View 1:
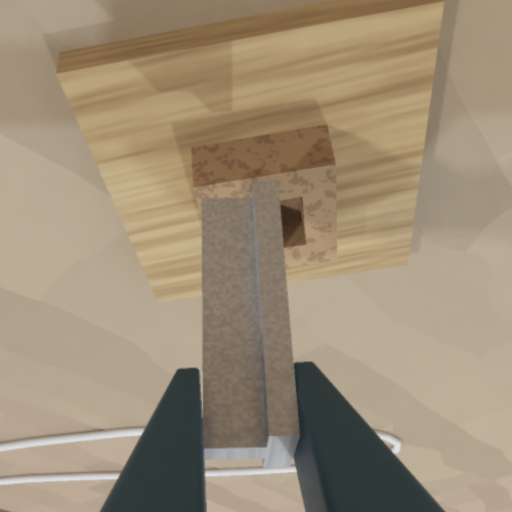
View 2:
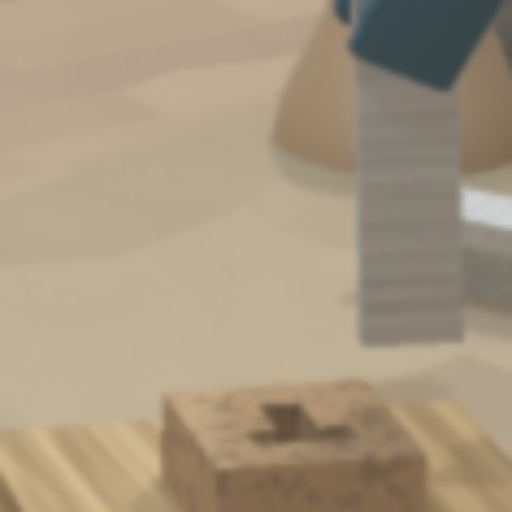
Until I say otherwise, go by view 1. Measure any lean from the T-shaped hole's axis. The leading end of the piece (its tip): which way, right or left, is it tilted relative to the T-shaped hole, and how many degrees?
Right, 2°

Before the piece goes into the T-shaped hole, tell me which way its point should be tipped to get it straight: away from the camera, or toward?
Away

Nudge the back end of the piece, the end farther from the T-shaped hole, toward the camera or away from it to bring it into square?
Toward the camera

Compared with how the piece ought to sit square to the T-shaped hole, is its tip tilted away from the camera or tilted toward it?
Toward it

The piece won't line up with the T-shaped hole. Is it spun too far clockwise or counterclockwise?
It's spun 10° too far clockwise.

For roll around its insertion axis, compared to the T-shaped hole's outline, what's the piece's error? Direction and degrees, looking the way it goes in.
Clockwise 10°

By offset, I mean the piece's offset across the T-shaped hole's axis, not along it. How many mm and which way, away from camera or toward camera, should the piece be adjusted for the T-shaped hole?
16.4 mm away from the camera.

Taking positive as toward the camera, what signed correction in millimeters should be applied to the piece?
-16.4 mm

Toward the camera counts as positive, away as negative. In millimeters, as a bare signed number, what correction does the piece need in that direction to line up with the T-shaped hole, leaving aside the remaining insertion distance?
-16.4

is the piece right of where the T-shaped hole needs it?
no
